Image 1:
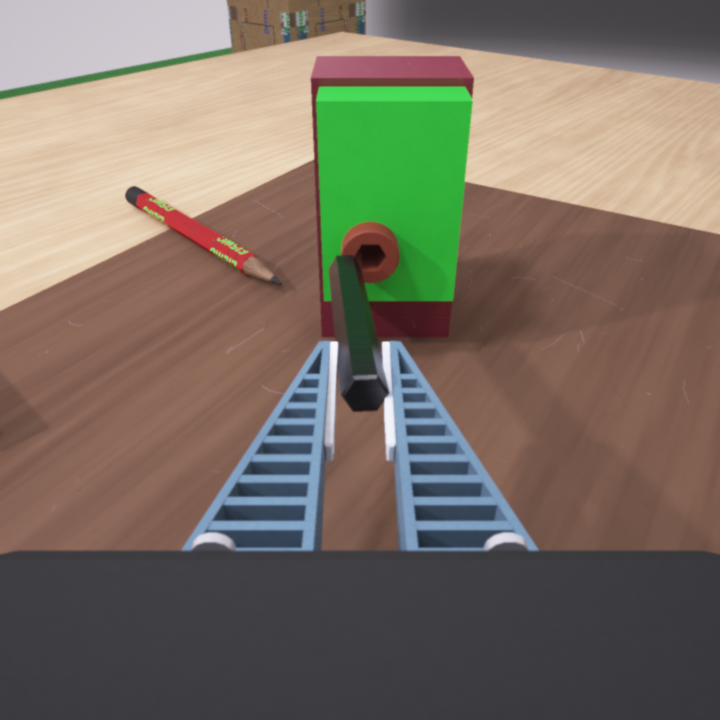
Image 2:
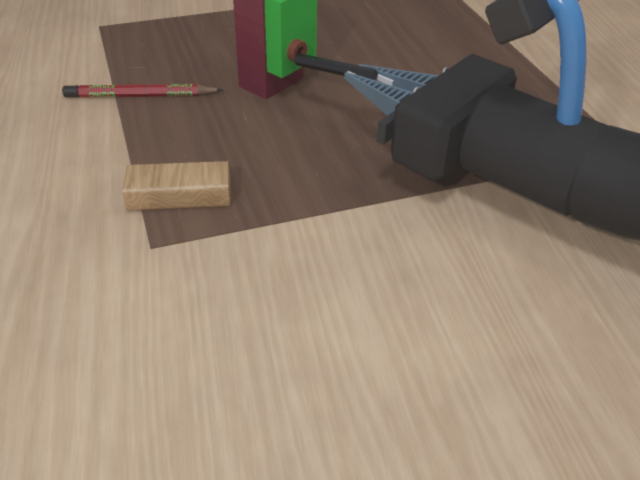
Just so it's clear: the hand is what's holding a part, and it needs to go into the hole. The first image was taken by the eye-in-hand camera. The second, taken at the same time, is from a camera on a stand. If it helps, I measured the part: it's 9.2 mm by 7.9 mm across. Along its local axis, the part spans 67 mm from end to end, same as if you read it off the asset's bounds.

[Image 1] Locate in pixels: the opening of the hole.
(370, 258)
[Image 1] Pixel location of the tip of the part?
(344, 268)
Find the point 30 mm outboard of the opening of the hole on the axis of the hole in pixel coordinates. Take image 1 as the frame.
(371, 314)
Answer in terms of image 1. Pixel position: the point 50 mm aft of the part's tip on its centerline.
(358, 351)
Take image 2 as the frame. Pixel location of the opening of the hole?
(300, 52)
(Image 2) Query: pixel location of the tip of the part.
(297, 59)
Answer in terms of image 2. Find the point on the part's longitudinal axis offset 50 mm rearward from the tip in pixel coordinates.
(354, 71)
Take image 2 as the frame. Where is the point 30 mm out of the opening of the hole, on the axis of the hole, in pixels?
(331, 65)
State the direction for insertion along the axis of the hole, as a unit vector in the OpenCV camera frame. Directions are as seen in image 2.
[-0.77, -0.43, 0.47]
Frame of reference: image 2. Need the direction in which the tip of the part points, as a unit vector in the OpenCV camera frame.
[-0.81, -0.29, 0.50]
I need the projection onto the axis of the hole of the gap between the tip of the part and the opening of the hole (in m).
0.0030 m
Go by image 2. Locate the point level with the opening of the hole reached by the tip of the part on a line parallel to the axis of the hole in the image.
(294, 57)
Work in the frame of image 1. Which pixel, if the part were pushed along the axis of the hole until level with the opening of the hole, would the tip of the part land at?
(344, 263)
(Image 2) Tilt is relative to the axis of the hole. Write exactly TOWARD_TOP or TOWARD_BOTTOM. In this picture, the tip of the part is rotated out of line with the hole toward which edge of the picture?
TOWARD_BOTTOM
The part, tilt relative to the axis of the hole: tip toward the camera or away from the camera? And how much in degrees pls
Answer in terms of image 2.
0°
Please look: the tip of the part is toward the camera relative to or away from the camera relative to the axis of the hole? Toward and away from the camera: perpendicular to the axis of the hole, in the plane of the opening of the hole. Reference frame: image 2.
toward
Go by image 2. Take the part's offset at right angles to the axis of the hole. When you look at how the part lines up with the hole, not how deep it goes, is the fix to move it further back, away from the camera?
Yes
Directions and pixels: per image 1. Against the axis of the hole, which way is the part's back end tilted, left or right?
right
